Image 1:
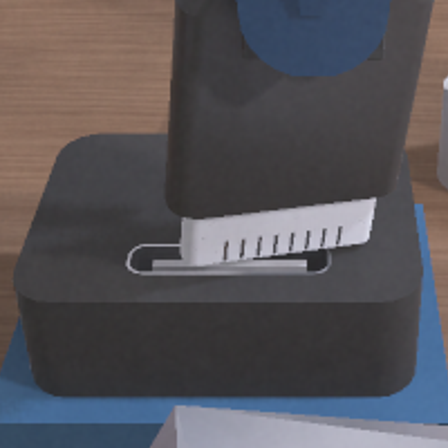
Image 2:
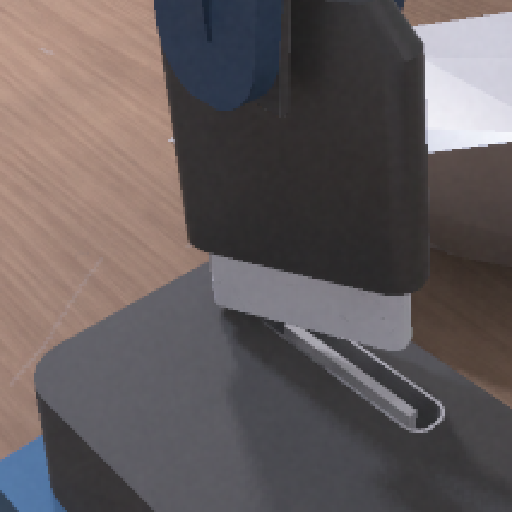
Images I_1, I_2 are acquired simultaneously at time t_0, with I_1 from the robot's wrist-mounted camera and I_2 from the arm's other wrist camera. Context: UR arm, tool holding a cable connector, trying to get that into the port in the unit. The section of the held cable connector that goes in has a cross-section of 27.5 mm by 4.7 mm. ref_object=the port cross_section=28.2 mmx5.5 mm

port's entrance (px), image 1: (229, 259)
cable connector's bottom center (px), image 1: (276, 244)
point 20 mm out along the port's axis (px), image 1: (222, 143)
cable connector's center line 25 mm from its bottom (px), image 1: (296, 95)
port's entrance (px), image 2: (347, 361)
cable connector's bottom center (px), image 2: (309, 318)
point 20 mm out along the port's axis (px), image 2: (352, 234)
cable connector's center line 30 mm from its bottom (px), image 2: (291, 109)
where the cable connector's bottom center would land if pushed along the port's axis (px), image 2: (309, 334)
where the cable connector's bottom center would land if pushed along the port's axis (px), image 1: (277, 258)

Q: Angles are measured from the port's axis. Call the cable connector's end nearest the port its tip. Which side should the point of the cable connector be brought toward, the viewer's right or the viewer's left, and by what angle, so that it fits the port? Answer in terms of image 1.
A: The viewer's right, 7°

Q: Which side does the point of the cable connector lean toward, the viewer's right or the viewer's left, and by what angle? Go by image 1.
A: The viewer's left, 7°

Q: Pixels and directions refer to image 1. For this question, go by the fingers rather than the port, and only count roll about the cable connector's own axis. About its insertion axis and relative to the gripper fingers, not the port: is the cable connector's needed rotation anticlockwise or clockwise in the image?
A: clockwise

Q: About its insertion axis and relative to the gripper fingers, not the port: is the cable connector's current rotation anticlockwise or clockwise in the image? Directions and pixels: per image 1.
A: anticlockwise

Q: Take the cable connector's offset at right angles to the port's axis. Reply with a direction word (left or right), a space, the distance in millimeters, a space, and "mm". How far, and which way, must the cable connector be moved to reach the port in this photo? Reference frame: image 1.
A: left 6.8 mm

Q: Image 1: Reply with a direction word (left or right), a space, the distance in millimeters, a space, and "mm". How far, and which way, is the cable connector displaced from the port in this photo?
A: right 6.8 mm

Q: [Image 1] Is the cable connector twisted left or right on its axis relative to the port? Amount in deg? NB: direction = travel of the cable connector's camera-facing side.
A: right, 19°
